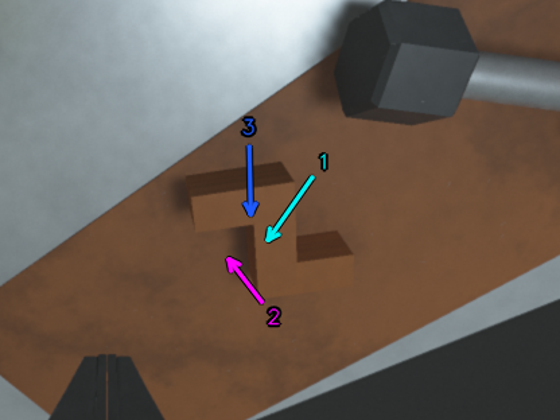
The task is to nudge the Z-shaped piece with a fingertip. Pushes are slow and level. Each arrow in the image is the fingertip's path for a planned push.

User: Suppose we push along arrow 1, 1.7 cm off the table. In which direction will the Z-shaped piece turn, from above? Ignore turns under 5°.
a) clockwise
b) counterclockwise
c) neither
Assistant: b
